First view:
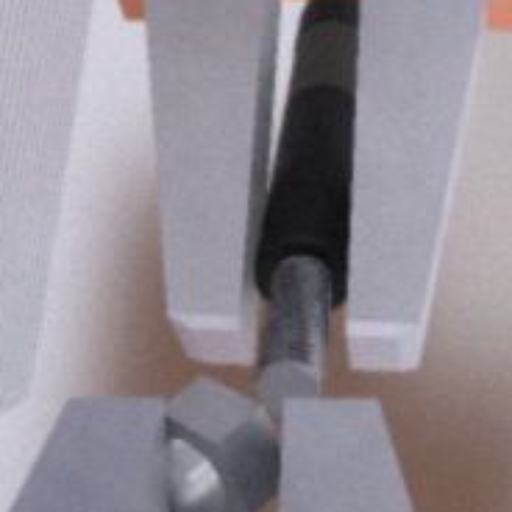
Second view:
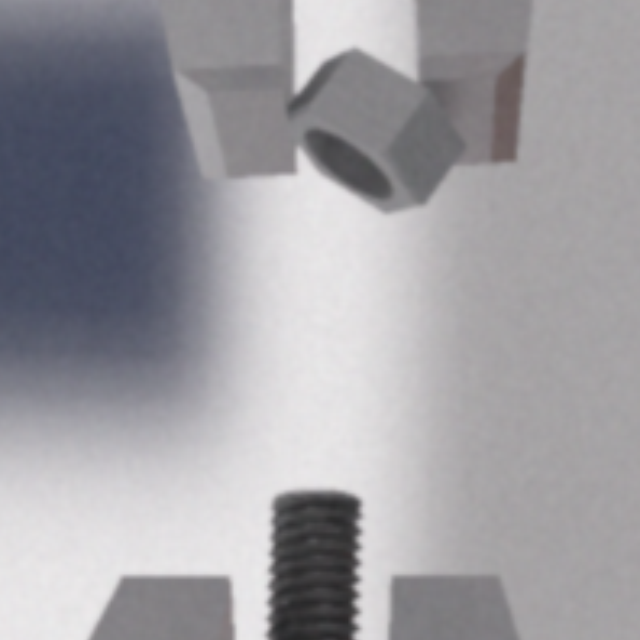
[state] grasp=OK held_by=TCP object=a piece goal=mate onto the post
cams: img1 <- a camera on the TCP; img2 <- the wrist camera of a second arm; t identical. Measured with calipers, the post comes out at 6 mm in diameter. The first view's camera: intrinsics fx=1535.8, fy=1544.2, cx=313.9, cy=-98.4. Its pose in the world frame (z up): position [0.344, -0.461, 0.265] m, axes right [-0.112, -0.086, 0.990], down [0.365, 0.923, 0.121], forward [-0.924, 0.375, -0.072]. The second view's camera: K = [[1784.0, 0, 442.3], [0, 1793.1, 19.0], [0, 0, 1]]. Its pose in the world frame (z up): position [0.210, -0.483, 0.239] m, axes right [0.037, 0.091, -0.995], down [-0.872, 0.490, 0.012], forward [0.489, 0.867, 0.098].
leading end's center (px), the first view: [236, 441]
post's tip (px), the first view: [287, 390]
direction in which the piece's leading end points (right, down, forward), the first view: [0.61, -0.30, 0.74]
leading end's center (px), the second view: [348, 164]
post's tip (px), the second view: [317, 499]
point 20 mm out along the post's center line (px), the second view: [327, 203]
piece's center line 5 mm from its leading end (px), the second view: [393, 104]
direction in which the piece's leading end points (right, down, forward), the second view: [-0.55, 0.73, -0.42]
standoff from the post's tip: 18 mm
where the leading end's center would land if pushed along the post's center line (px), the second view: [340, 453]
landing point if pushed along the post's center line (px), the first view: [262, 290]

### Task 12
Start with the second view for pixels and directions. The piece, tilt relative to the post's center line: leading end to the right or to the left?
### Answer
left

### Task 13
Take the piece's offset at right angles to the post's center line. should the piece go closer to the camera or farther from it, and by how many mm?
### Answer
farther from the camera, 10 mm

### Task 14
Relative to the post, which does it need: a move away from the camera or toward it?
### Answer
away

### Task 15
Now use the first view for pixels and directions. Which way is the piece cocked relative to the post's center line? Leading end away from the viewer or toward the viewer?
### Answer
toward

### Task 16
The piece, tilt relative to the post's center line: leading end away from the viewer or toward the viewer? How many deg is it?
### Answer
5.6° toward
